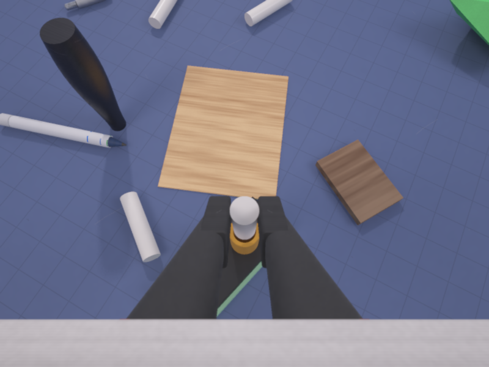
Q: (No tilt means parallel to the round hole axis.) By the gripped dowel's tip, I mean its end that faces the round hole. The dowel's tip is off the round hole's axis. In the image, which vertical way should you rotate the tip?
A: Down
